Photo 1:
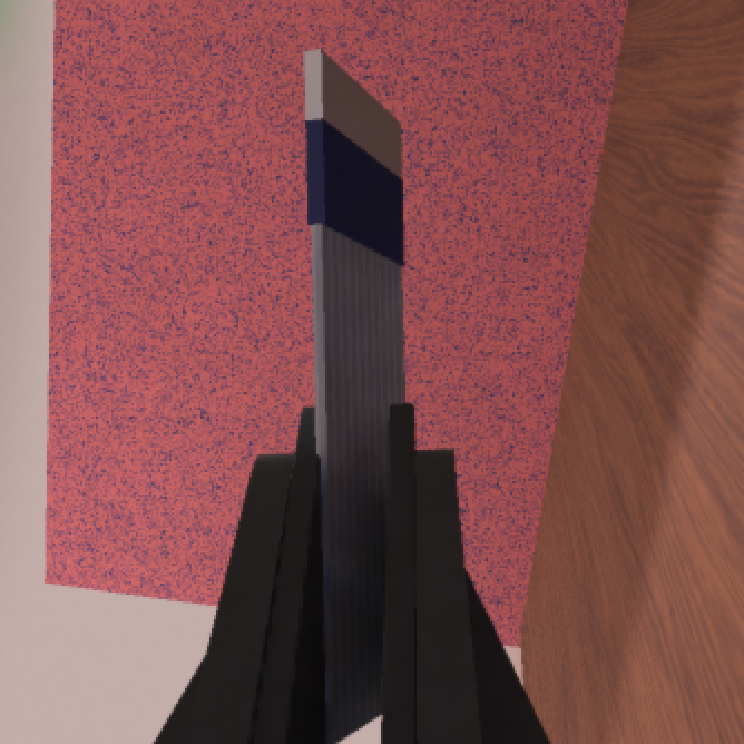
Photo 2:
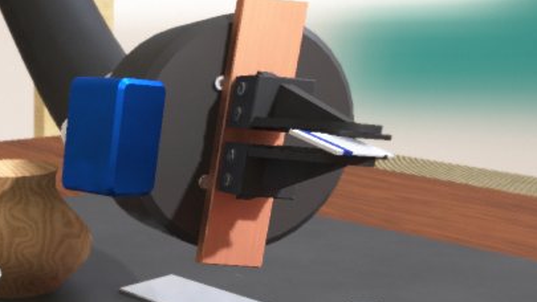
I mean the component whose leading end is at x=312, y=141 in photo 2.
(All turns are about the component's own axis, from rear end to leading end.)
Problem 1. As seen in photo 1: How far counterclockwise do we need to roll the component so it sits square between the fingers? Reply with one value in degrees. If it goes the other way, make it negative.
-18
